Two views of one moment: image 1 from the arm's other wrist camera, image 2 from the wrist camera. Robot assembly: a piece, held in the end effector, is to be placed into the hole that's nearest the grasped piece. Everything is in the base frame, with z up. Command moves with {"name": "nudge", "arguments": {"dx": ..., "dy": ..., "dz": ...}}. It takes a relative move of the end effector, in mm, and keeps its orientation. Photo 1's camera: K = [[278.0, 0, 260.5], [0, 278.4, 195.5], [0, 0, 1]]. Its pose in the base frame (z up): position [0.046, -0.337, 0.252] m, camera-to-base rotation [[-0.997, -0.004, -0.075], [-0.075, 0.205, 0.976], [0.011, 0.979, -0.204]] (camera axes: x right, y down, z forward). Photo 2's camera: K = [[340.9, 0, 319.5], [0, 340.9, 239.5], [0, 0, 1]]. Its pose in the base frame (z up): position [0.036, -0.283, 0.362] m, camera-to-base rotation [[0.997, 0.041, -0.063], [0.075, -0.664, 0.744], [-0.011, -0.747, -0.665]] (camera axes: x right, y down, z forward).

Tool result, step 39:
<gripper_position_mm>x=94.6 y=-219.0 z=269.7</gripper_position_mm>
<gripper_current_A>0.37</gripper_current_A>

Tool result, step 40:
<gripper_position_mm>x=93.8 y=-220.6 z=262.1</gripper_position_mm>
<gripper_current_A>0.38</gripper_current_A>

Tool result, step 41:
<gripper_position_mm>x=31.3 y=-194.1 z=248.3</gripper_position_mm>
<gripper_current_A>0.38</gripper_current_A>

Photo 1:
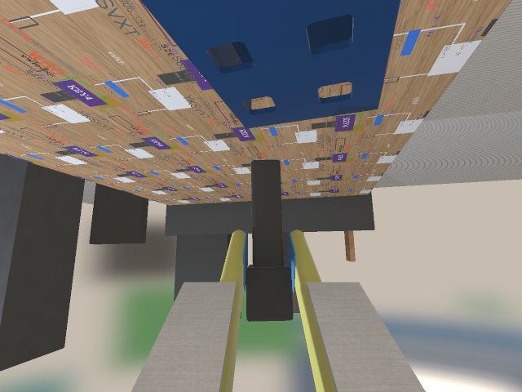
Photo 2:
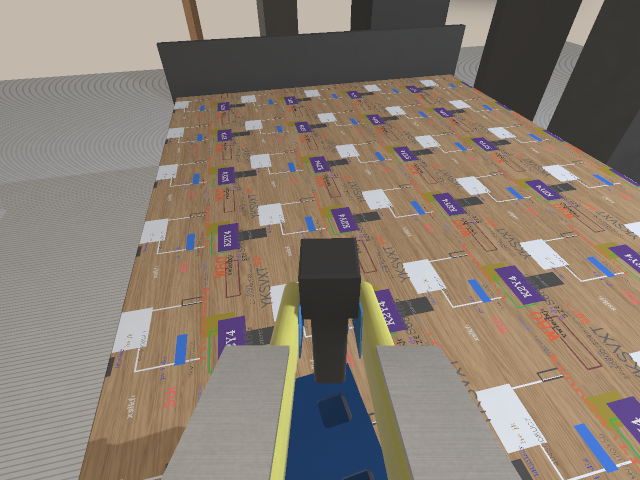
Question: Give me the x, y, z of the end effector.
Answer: x=31.3 y=-194.1 z=248.3

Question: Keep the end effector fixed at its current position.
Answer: {"name": "nudge", "arguments": {"dx": 0.0, "dy": 0.0, "dz": 0.0}}
